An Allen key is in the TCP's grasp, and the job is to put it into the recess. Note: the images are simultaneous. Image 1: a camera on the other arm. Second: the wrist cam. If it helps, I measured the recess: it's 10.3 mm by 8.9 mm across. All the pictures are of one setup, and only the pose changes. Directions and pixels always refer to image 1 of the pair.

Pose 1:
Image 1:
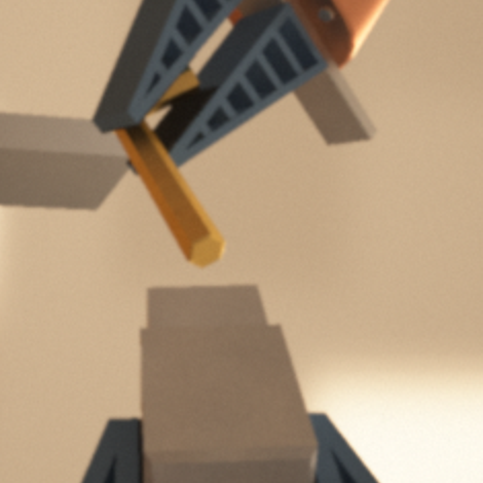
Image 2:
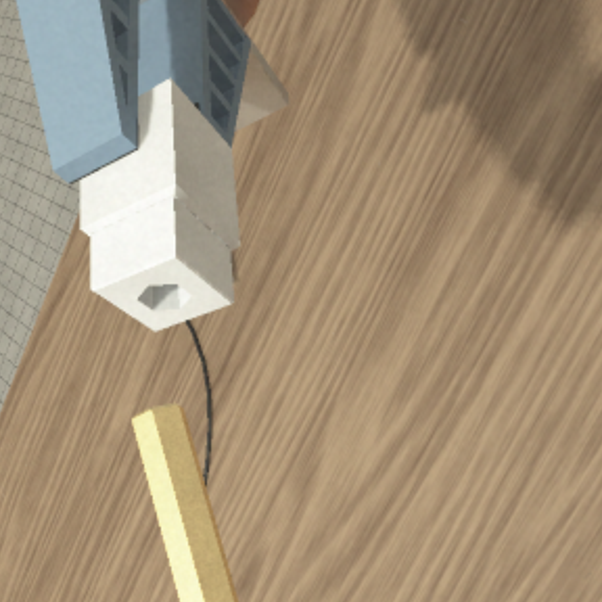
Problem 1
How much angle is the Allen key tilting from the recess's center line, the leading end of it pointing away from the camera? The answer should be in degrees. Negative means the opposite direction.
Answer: 8.2
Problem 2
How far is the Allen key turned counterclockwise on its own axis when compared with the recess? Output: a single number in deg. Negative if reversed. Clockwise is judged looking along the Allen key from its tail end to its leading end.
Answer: -20.3
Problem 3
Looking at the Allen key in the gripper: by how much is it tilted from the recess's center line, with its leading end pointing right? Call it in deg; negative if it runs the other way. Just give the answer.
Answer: 14.6
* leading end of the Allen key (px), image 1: [207, 252]
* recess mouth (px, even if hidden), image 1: [200, 325]
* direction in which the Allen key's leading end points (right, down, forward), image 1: [0.31, 0.47, -0.83]

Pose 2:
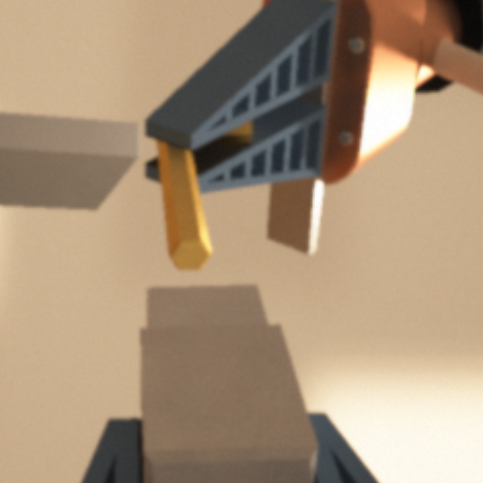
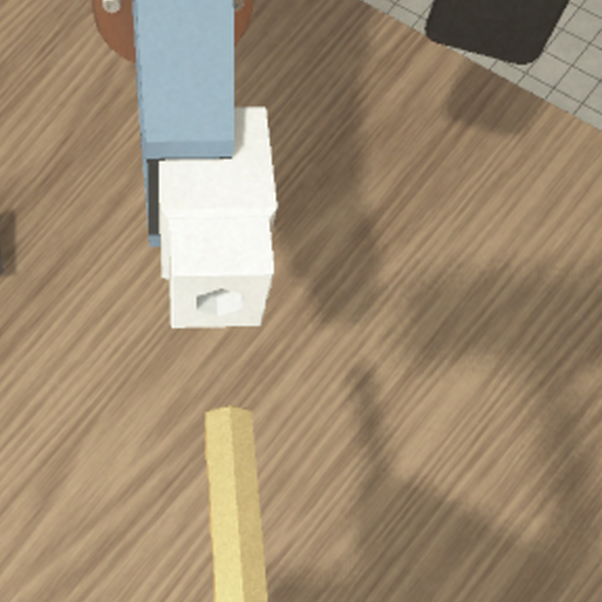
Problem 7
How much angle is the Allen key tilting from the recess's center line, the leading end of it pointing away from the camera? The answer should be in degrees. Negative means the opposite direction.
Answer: 0.0
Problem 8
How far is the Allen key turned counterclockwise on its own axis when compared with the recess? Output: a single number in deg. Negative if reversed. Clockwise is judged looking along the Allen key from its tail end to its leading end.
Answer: 0.0
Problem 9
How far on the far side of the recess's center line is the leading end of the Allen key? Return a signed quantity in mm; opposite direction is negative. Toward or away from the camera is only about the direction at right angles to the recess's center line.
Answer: 0
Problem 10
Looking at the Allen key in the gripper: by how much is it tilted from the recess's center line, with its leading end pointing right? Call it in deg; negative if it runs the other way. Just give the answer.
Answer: 0.0
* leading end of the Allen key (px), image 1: [190, 256]
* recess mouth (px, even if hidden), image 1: [200, 325]
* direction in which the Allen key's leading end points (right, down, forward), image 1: [0.04, 0.40, -0.92]

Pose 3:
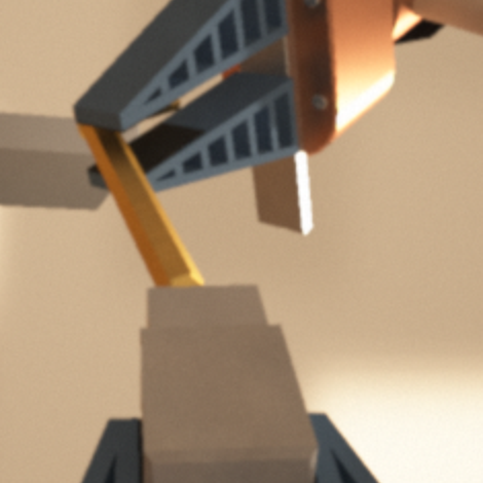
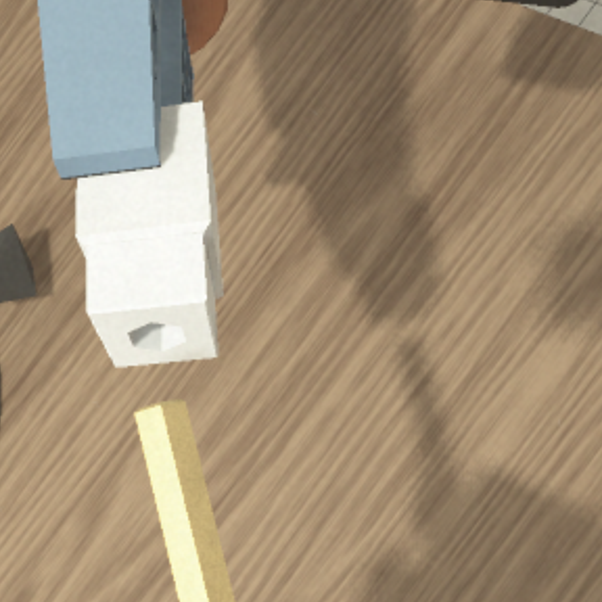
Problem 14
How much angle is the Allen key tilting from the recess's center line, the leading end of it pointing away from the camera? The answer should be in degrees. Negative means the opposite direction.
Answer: 11.9
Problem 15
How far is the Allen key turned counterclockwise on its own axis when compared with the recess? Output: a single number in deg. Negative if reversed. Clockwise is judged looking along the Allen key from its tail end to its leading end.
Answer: -9.1
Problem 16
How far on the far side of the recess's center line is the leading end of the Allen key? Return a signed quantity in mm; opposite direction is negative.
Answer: 0
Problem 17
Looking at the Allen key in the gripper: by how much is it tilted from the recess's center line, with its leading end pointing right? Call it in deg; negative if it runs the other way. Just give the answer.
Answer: 15.6
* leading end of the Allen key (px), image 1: [183, 291]
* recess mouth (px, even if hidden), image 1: [200, 325]
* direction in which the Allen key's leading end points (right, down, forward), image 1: [0.33, 0.52, -0.79]

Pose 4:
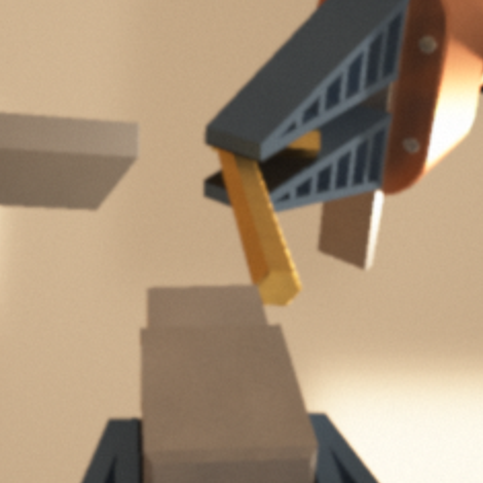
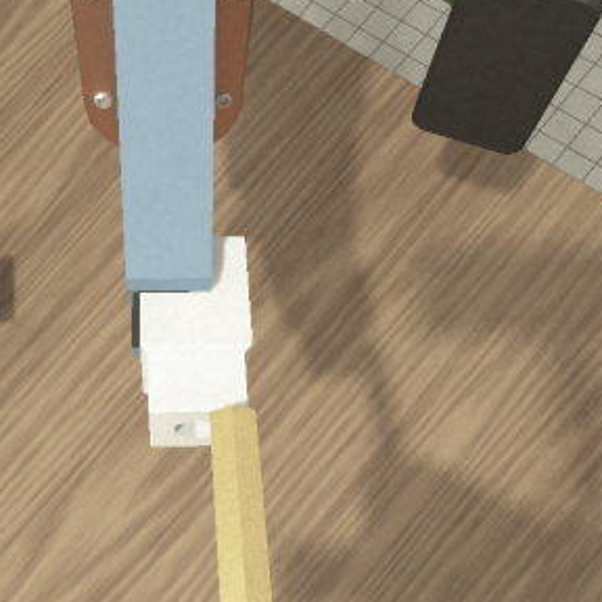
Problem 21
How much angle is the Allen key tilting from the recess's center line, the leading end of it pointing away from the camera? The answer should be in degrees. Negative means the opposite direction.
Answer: 0.7
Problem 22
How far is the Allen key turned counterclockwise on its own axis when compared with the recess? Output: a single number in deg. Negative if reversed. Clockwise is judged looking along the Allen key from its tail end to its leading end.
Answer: 6.0
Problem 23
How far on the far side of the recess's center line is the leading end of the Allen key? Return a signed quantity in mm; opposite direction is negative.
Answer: -2
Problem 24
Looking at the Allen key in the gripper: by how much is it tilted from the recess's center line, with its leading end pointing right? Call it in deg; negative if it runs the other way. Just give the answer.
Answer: -0.3
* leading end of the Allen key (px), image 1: [278, 289]
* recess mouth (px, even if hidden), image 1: [200, 325]
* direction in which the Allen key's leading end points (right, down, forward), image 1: [0.03, 0.41, -0.91]

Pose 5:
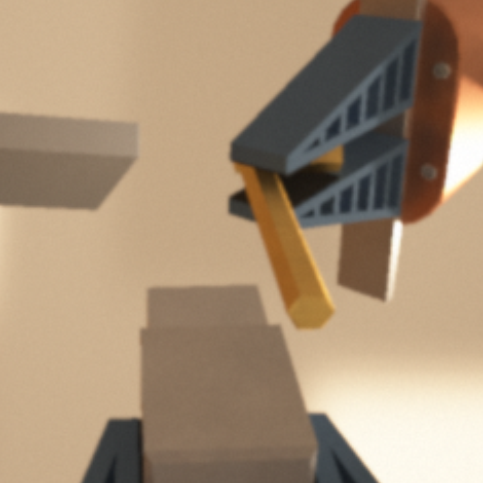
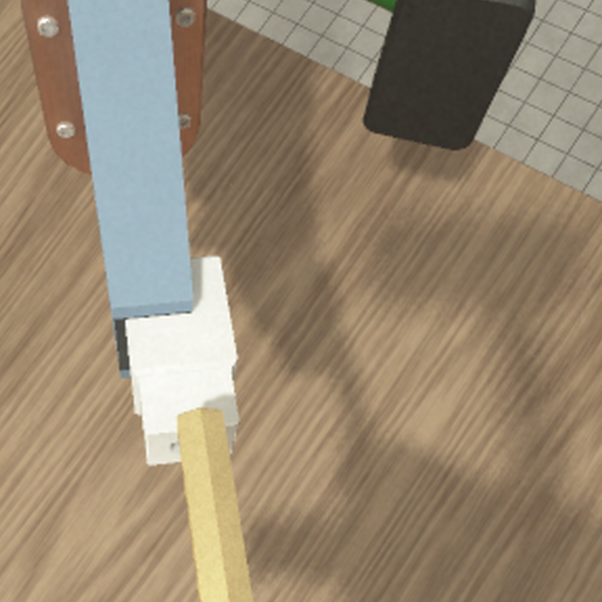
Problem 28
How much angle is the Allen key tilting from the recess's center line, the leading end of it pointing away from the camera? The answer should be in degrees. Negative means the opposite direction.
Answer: 0.0
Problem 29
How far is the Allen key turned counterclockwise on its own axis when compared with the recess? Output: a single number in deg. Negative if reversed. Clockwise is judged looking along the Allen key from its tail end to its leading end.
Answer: 0.0
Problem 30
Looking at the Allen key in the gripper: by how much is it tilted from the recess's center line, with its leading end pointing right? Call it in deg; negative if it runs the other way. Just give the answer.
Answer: 0.0
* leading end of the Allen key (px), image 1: [311, 314]
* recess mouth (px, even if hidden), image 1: [200, 325]
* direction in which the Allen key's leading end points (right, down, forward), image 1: [0.04, 0.40, -0.92]

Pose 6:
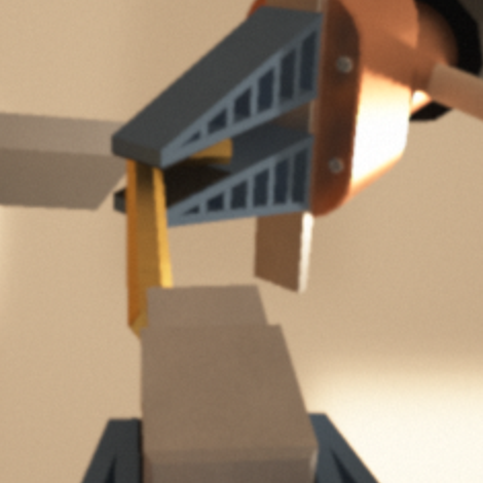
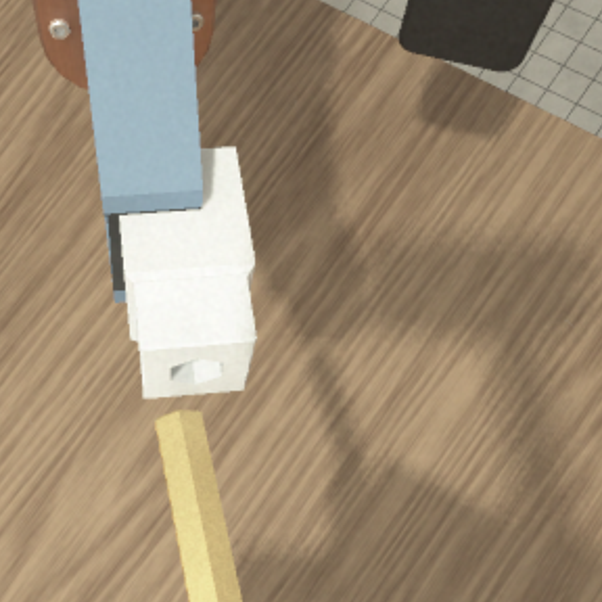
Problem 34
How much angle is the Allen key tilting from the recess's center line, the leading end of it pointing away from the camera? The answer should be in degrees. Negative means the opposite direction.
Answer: 4.9
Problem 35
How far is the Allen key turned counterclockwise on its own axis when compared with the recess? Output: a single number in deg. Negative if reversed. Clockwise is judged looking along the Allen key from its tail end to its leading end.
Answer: 0.0
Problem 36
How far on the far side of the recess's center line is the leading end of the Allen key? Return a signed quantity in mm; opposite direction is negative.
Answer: 3
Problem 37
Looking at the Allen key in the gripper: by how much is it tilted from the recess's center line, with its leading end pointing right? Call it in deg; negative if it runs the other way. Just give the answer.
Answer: -0.4
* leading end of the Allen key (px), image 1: [151, 326]
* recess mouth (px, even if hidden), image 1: [200, 325]
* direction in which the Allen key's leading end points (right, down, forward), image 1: [0.04, 0.48, -0.88]
